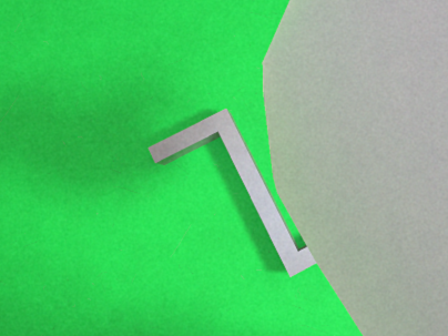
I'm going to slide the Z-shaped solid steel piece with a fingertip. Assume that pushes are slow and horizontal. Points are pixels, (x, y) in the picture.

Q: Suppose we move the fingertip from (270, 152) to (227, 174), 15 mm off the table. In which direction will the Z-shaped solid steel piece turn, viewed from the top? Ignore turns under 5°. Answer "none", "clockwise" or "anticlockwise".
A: anticlockwise
